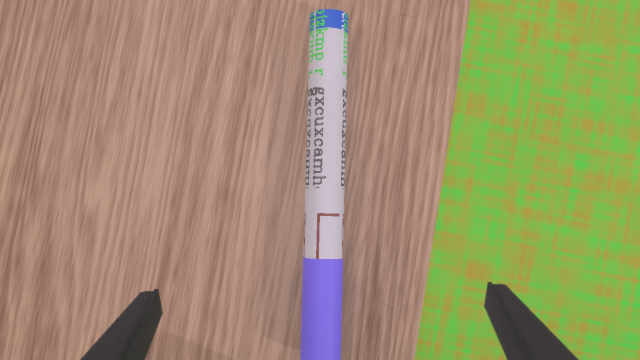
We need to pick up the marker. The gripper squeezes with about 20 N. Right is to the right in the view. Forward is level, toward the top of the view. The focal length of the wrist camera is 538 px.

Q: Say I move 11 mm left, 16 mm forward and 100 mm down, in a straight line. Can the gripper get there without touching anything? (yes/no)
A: yes

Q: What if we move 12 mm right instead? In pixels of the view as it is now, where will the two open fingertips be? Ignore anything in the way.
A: (220, 298) and (545, 291)

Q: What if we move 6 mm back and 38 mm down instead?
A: (202, 299) and (443, 294)

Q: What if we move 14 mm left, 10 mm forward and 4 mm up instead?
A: (85, 249) and (419, 243)

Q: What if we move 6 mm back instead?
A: (160, 331) and (486, 325)

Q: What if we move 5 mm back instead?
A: (160, 325) and (486, 319)
